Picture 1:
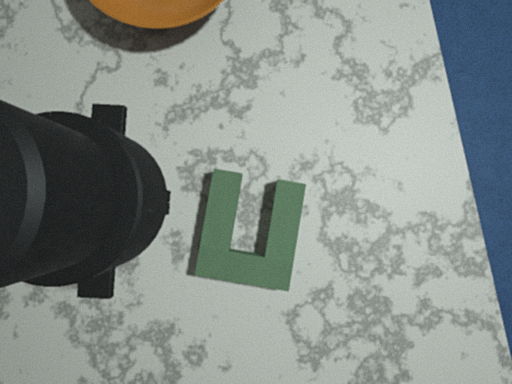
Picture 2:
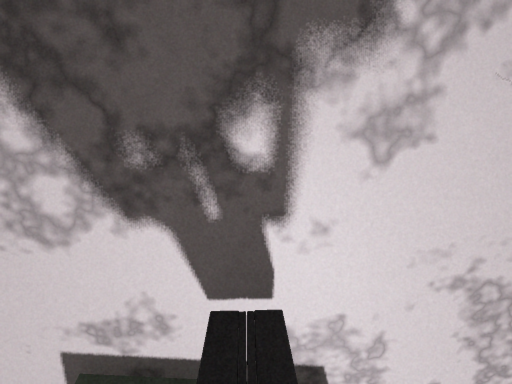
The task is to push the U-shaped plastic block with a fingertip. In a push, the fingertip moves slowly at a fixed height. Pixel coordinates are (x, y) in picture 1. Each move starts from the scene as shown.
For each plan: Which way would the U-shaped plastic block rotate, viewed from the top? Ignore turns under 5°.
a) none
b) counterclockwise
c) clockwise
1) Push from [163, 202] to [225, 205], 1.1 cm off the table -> c
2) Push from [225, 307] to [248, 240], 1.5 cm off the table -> a
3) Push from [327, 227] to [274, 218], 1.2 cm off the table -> b
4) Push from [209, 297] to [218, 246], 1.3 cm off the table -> c
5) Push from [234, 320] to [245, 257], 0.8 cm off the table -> a
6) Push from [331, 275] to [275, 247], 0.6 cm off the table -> a
